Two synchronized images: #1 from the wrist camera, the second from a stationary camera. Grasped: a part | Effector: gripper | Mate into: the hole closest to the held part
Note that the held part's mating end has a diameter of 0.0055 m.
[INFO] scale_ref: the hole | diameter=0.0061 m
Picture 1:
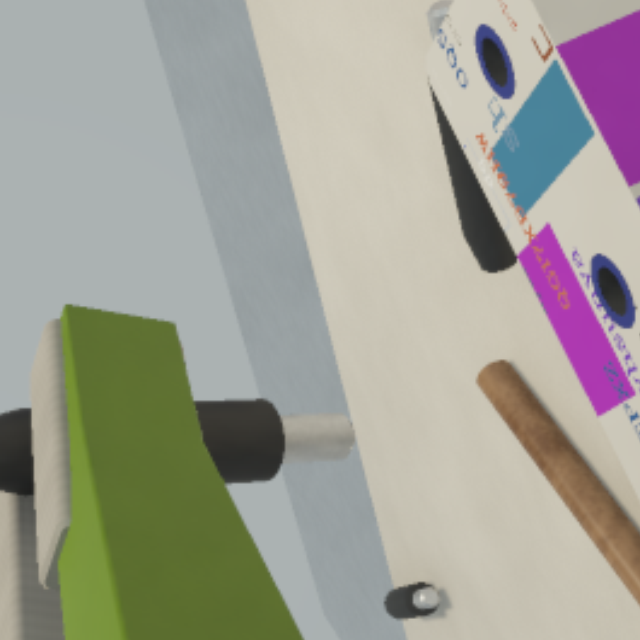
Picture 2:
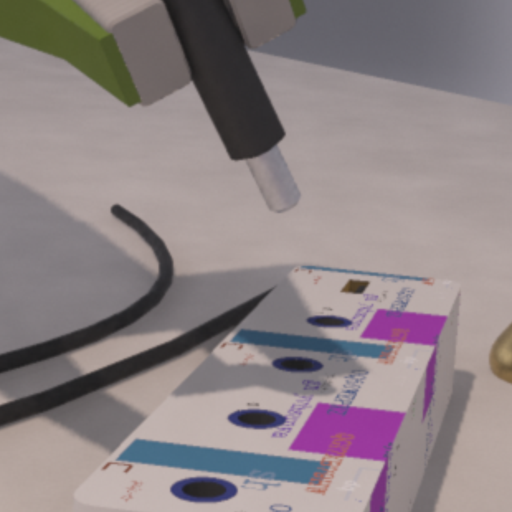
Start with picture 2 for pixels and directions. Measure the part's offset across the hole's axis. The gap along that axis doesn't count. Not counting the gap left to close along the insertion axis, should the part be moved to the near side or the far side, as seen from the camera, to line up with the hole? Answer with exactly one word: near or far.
near
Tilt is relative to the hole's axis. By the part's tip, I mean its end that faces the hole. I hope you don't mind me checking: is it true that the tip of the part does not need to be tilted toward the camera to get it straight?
No
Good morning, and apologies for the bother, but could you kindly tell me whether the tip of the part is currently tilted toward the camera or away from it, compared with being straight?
Away
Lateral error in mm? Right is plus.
3 mm
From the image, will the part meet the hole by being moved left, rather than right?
Yes
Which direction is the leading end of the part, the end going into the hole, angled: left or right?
right
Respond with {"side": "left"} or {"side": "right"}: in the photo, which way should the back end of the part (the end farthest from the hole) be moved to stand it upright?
{"side": "right"}
